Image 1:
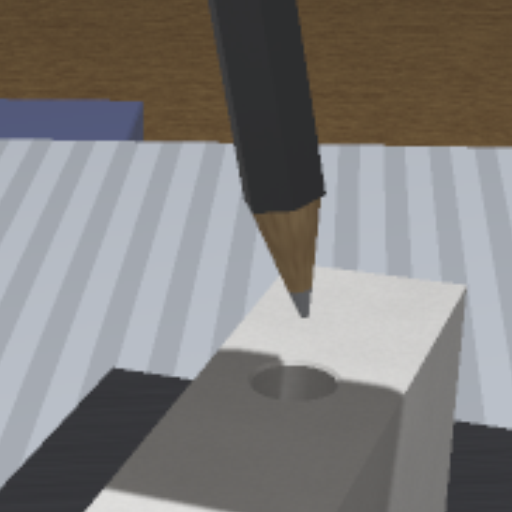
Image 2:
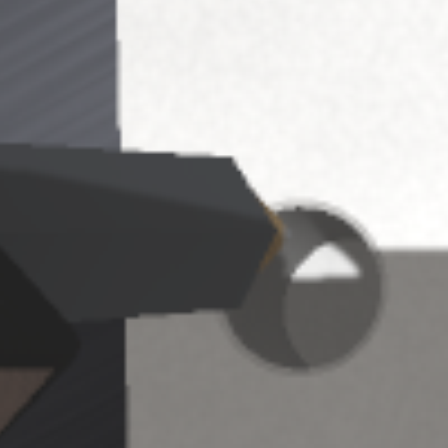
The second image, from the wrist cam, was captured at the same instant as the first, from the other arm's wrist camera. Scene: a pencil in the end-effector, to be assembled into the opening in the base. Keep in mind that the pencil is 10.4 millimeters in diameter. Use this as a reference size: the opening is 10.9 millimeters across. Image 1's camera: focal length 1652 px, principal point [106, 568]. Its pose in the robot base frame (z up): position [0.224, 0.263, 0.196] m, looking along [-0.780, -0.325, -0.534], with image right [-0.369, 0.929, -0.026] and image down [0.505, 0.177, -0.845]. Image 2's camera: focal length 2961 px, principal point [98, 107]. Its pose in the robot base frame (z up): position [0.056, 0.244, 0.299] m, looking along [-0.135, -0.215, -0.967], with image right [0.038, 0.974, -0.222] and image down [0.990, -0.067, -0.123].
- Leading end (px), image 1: [304, 316]
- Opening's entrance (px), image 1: [294, 380]
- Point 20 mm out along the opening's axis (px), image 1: [300, 228]
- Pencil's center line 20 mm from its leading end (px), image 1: [279, 164]
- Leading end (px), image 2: [282, 234]
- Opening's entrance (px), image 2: [299, 287]
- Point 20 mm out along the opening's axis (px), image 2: [247, 265]
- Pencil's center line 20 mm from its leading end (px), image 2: [169, 235]
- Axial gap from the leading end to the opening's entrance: 7.4 mm
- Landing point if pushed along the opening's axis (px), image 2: [300, 243]
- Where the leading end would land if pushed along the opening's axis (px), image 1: [302, 370]
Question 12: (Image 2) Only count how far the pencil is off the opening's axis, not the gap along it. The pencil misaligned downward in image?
No
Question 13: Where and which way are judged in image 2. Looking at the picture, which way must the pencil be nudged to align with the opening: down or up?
Down
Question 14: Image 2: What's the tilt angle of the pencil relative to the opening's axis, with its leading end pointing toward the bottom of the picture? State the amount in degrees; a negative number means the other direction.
-5
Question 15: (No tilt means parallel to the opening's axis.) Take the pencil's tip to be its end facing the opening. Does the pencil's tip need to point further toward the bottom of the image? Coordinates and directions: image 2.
Yes
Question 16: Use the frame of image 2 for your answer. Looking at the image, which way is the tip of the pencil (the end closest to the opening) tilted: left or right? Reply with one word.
right
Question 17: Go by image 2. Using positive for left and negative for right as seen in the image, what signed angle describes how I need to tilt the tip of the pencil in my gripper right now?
10°
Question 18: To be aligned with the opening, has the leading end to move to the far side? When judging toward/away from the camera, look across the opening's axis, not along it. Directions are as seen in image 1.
No
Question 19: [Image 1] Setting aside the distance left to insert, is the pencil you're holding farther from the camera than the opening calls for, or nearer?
Farther
